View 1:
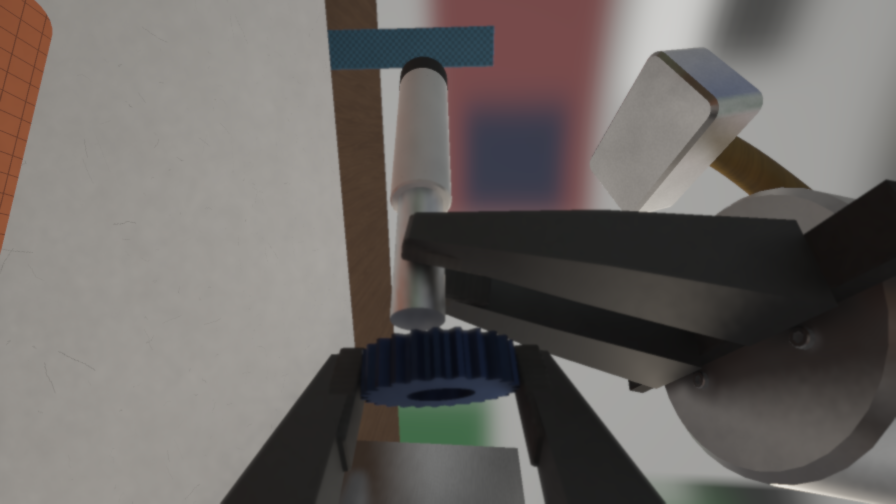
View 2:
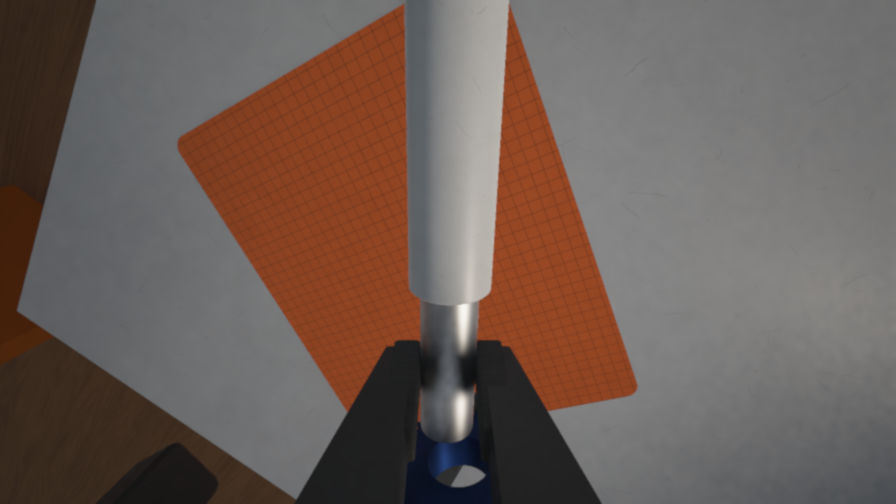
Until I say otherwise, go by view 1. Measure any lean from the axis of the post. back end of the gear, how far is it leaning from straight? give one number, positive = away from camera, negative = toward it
+5°

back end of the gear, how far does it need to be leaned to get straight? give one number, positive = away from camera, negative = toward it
-5°

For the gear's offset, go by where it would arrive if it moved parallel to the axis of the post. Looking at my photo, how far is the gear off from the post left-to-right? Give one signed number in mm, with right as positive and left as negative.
+5 mm

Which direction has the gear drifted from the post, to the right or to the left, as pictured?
It has drifted to the right.

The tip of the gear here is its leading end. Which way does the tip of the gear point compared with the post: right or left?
Left

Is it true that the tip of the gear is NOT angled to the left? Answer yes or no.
no

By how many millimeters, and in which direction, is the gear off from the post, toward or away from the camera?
4 mm away from the camera
